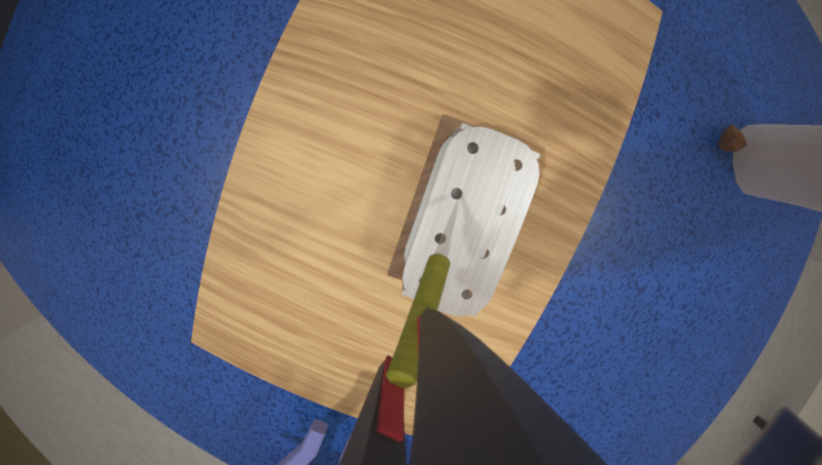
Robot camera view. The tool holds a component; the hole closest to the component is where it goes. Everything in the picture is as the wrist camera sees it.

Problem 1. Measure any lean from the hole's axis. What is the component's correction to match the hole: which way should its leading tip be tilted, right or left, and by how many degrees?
Left, 15 degrees

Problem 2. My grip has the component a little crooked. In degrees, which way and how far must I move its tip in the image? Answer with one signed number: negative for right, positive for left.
15°

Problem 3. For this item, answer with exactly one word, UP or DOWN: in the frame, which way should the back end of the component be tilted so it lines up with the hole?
UP

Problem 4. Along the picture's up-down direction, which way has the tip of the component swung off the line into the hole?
Upward

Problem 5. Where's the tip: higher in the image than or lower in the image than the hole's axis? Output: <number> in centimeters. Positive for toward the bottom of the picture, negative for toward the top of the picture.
0.26

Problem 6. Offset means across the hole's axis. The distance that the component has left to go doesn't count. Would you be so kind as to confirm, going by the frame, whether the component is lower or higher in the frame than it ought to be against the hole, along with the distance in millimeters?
Lower, 2.6 mm

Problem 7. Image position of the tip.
(457, 200)

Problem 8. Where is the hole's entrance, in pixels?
(456, 193)

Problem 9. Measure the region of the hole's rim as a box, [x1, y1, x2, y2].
[450, 187, 462, 199]

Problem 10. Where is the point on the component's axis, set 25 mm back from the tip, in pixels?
(448, 231)

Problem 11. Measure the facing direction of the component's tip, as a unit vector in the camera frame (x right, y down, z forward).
[0.27, -0.60, 0.76]

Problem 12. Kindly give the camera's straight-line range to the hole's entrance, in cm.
17.7 cm

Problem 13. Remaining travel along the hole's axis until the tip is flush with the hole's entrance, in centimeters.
Unclear from nearly end-on: roughly 0.00 to 1.80 cm. A side view would settle it.

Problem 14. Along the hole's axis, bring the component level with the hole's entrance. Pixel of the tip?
(455, 198)

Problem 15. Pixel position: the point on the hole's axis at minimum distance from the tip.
(459, 195)

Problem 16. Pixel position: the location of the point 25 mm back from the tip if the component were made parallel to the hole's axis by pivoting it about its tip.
(465, 208)
